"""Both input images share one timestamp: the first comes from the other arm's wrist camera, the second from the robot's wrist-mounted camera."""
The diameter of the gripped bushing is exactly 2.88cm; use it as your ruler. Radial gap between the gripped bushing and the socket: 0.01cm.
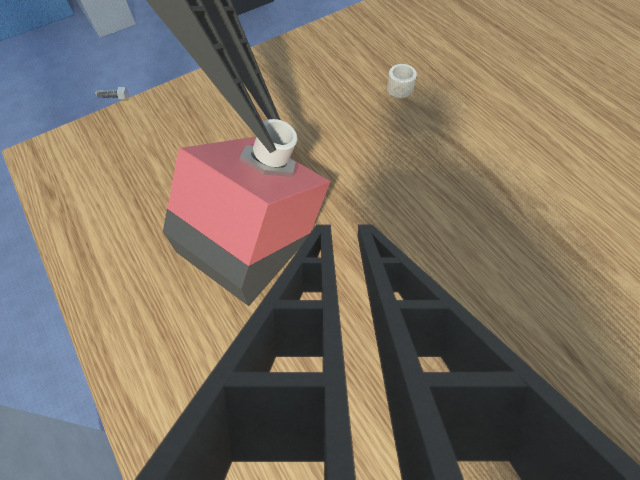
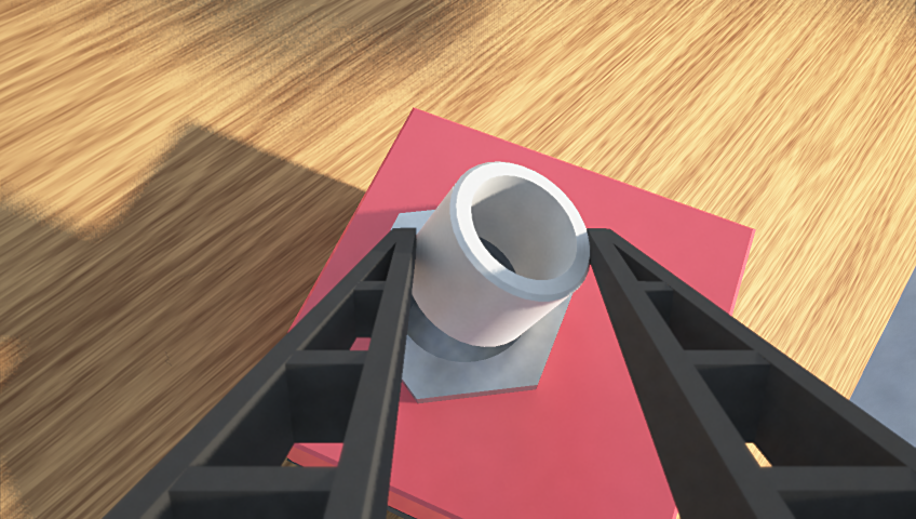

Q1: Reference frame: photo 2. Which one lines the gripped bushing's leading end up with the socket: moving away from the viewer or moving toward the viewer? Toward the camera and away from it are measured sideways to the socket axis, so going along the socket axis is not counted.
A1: toward

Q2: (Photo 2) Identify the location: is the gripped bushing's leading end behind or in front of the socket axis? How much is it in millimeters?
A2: behind, 0.7 mm

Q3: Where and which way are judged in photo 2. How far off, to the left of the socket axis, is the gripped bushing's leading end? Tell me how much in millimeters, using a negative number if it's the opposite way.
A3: -1.6

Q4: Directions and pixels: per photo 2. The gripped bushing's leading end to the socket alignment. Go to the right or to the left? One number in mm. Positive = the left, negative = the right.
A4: +1.6

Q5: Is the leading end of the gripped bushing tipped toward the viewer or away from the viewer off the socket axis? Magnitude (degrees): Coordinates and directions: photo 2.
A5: toward, 8°

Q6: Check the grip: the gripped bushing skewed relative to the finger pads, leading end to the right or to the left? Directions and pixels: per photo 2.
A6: left

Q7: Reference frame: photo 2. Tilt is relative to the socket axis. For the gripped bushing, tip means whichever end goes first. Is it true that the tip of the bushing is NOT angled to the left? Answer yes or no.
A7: no

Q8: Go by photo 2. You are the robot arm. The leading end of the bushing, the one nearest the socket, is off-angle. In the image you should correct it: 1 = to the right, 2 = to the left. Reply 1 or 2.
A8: 1
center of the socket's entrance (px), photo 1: (269, 158)
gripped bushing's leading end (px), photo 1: (271, 151)
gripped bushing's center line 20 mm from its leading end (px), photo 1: (278, 134)
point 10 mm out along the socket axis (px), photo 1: (272, 146)
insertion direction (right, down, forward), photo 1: [-0.33, 0.81, 0.49]
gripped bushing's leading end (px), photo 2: (473, 279)
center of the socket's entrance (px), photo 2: (464, 294)
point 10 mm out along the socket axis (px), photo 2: (465, 275)
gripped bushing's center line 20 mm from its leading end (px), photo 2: (523, 228)
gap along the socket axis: 6.5 mm
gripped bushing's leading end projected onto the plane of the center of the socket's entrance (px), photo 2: (472, 291)
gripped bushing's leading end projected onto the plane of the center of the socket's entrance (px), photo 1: (269, 159)
